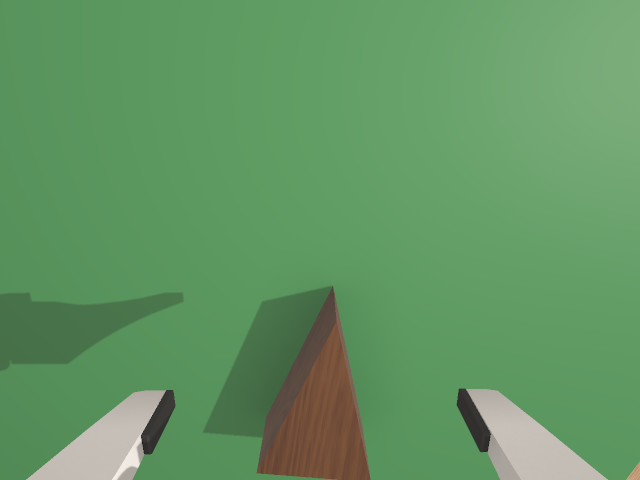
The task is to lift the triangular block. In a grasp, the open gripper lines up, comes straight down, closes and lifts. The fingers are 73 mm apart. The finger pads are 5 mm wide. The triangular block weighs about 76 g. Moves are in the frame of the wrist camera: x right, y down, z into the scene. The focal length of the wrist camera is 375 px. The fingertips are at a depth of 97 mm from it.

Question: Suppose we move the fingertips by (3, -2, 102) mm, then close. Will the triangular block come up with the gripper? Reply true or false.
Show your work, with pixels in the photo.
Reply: Open fingertips: (254, 312) and (392, 311)
Their height above the table: 20 mm
Way in: clear.
The fingers overlap it by 21 mm from their tips.
Width at the pads: 4 mm
Once gripped, the pads press on it about 20° from head-on.
Weight: about 76 g
Center of mass: (320, 402), 58 mm horizontally from the middle of where it's gripped
The pads can hold that.
Answer: true
